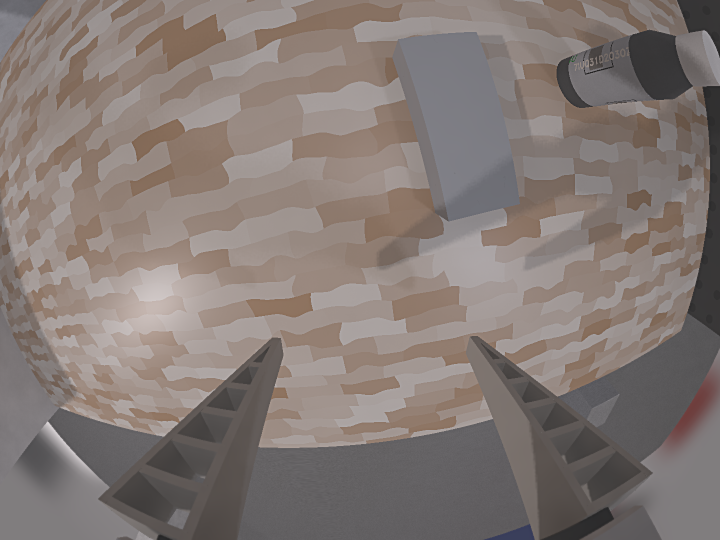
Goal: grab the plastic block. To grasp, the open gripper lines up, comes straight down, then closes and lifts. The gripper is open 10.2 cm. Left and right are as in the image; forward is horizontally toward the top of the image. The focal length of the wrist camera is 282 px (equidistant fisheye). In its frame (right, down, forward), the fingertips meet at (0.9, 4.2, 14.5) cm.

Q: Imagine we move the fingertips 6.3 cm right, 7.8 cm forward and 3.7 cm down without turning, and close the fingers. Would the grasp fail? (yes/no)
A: no

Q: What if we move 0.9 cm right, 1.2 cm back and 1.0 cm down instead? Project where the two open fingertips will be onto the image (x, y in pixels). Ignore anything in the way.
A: (303, 354) and (471, 351)

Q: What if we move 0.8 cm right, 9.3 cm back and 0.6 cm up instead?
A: (313, 452) and (452, 447)

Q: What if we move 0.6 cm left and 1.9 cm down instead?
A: (279, 328) and (448, 328)

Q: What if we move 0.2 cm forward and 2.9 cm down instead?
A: (292, 316) and (453, 316)
